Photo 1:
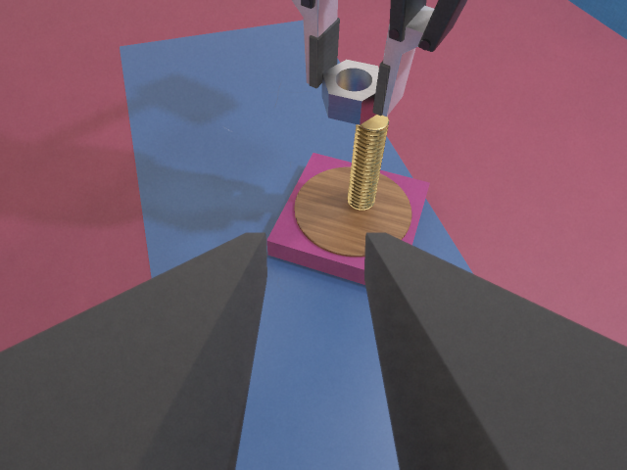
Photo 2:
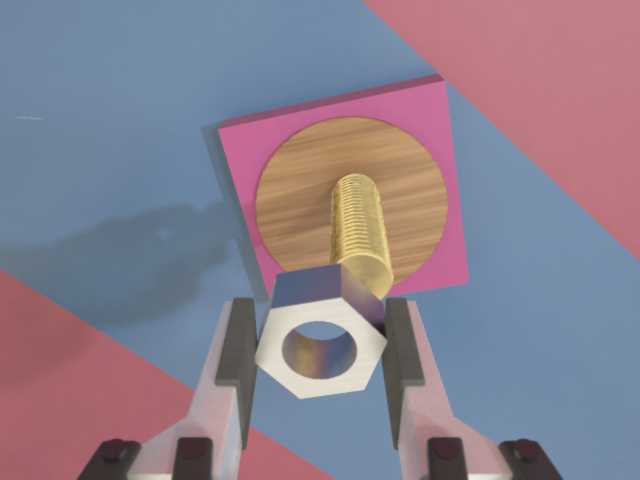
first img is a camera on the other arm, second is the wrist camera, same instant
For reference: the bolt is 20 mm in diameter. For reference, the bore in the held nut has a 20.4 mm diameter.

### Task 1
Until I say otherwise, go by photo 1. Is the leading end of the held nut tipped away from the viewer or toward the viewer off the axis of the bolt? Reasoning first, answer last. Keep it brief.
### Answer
If it were straight, the held nut would be seen about 54° from end-on
It's seen about 51° from end-on
Its back end leans 54 - 51 = 3° toward the viewer, so its leading end points away from the viewer
Answer: Away

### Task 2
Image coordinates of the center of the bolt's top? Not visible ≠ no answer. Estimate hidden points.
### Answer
x=373, y=118

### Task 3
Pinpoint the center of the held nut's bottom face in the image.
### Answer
x=352, y=104

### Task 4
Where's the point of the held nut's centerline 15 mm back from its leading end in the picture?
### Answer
x=353, y=82

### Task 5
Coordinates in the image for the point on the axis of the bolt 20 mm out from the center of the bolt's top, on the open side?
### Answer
x=377, y=90

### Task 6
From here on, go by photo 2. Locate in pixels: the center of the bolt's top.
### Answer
x=361, y=281

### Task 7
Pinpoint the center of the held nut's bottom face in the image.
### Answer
x=321, y=312

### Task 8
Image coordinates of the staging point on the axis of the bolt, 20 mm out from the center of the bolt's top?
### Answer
x=363, y=318

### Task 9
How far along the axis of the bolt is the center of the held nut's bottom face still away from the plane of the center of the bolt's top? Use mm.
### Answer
9.1 mm

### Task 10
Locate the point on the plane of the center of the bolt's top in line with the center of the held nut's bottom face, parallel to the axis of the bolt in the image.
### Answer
x=322, y=296

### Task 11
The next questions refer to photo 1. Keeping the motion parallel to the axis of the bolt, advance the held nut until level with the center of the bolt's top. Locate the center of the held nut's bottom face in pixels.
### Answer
x=350, y=116

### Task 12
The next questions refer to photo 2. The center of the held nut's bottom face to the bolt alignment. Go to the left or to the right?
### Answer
Right

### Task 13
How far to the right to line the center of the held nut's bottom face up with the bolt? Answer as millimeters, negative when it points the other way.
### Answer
12.0
